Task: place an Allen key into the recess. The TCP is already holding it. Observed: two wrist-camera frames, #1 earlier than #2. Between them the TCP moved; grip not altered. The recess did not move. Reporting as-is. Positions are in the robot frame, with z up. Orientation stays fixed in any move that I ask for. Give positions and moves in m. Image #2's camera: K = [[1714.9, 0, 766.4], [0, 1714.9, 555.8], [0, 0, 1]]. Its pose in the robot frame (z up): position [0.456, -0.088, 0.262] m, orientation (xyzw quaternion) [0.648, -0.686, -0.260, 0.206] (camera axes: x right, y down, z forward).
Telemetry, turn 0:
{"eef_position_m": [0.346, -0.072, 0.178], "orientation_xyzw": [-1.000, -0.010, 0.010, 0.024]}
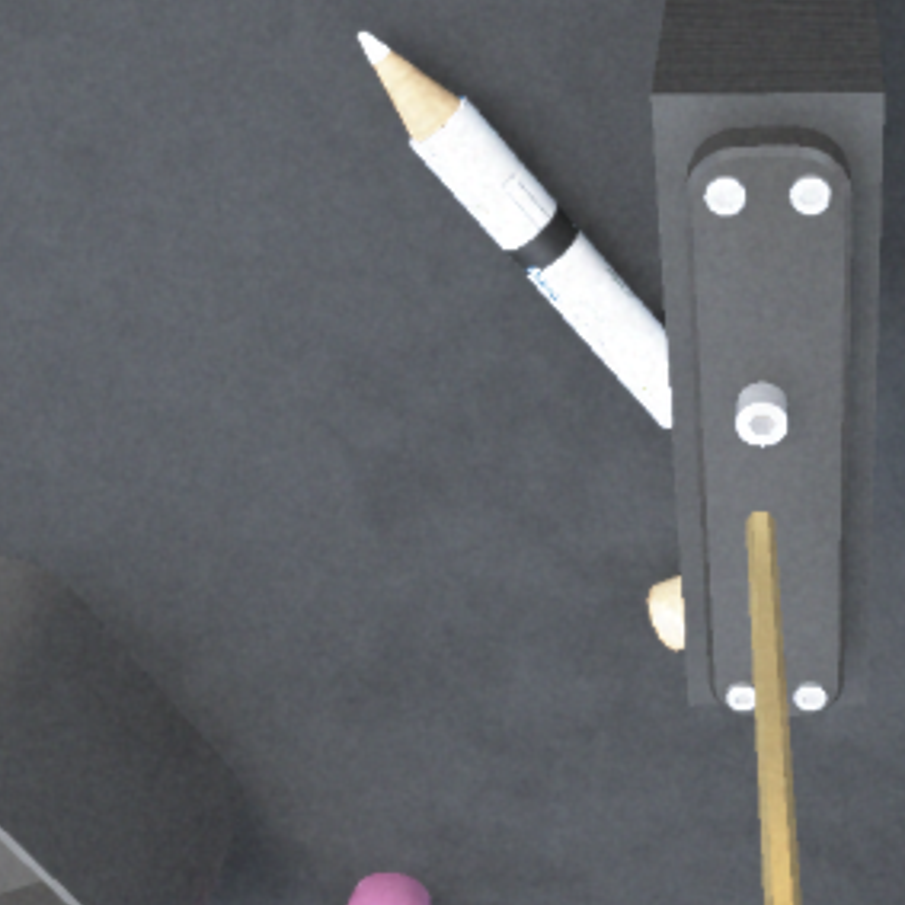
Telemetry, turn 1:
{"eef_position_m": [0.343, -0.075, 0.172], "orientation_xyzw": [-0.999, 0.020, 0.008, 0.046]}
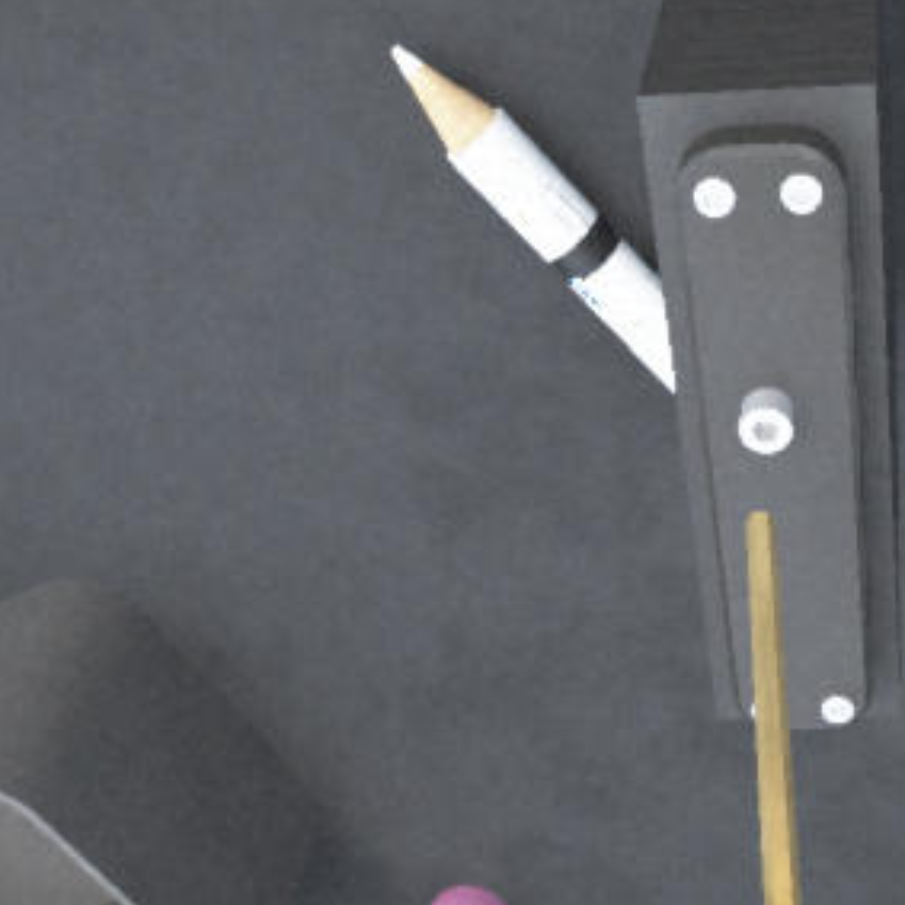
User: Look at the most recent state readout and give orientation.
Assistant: [-0.999, 0.020, 0.008, 0.046]
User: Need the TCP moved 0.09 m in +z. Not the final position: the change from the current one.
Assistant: [0.000, 0.000, 0.090]
